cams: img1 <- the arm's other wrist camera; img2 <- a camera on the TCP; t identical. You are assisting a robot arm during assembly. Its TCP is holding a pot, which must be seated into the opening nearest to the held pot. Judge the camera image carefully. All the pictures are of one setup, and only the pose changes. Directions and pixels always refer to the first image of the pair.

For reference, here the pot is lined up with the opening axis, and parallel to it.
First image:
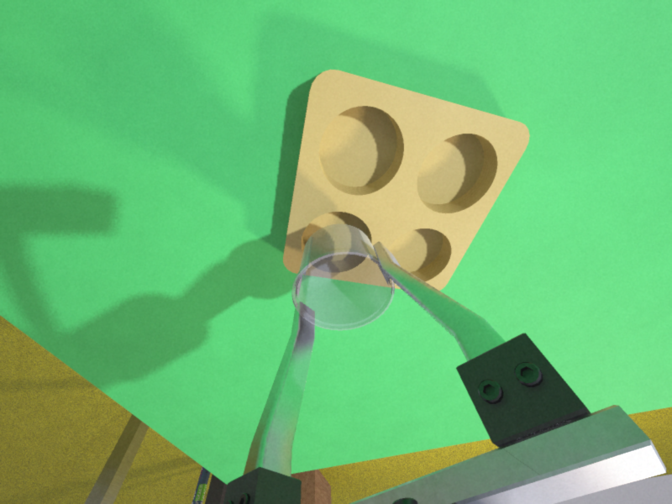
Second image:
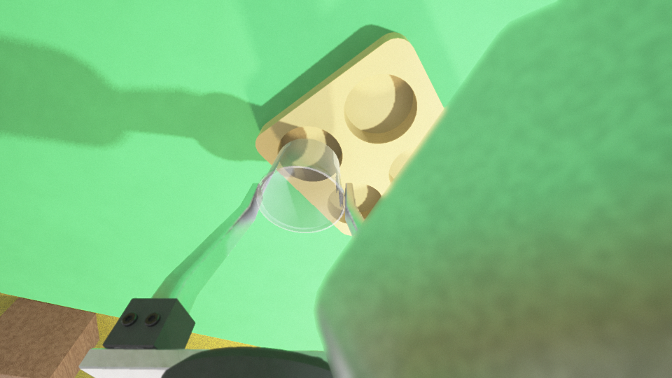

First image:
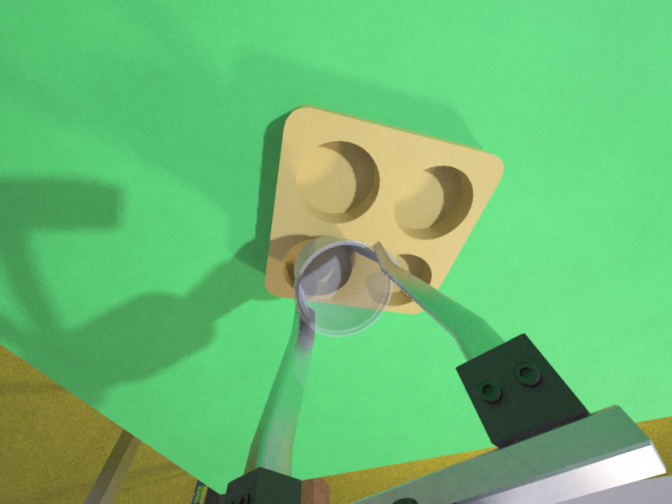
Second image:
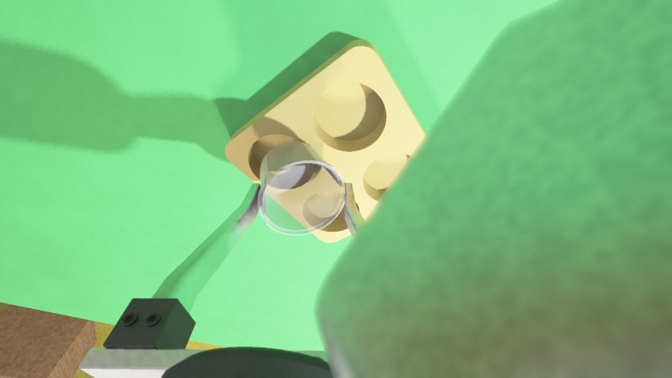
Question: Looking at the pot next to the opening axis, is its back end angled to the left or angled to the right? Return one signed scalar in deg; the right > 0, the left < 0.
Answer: 12
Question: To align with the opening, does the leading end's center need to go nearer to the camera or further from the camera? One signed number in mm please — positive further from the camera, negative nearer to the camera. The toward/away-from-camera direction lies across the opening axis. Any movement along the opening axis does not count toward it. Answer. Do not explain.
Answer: 5.5
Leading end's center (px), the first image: [327, 268]
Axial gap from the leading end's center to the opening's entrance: 7.5 mm
